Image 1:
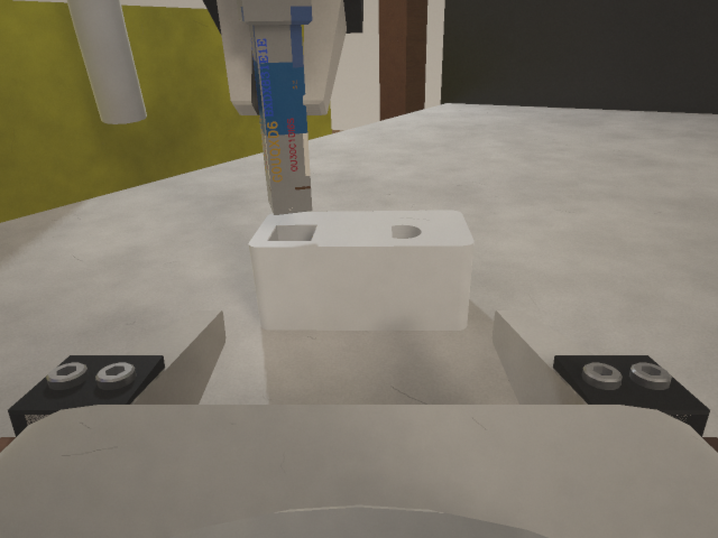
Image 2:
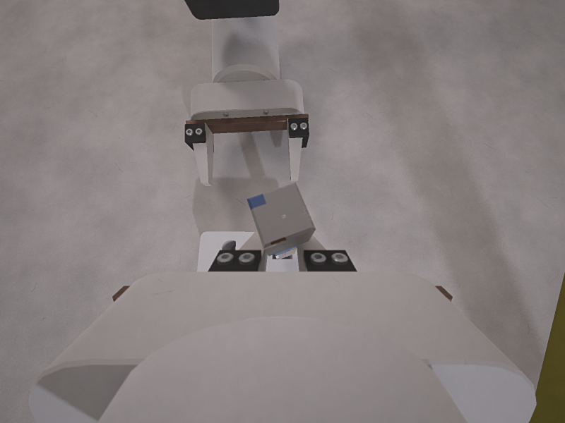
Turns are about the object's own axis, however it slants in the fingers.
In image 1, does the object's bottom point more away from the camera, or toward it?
Away

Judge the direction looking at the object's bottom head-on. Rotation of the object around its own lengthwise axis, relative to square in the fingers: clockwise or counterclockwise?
Clockwise

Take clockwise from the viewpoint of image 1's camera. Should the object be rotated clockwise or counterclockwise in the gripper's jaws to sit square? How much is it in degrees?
20.2 deg clockwise

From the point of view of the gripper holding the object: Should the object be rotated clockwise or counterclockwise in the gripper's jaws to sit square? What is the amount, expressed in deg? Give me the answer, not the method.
20.2 deg clockwise
